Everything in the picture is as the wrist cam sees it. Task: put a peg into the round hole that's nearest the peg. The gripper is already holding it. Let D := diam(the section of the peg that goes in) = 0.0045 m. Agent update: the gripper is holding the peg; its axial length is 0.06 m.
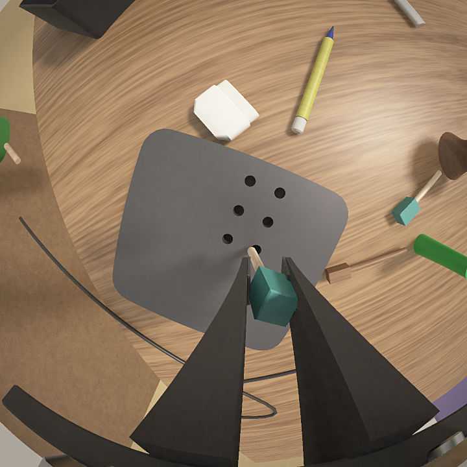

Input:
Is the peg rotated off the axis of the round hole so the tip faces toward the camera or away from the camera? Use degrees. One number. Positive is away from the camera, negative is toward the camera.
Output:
+1
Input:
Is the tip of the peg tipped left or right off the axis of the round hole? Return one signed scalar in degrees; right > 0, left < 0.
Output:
-8
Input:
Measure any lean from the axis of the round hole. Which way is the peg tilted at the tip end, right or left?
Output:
Left
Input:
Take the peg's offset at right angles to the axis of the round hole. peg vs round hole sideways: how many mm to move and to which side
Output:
2.5 mm, right
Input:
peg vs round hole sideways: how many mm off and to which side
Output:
2.5 mm, left
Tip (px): (251, 250)
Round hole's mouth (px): (255, 250)
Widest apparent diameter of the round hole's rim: 11 px
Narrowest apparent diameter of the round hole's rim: 10 px
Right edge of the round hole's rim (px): (261, 249)
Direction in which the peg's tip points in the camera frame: [-0.06, -0.21, 0.98]
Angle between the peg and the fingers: 10°
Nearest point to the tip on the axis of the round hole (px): (256, 252)
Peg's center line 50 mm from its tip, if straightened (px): (250, 298)
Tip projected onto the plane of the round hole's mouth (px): (251, 248)
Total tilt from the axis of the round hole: 8°
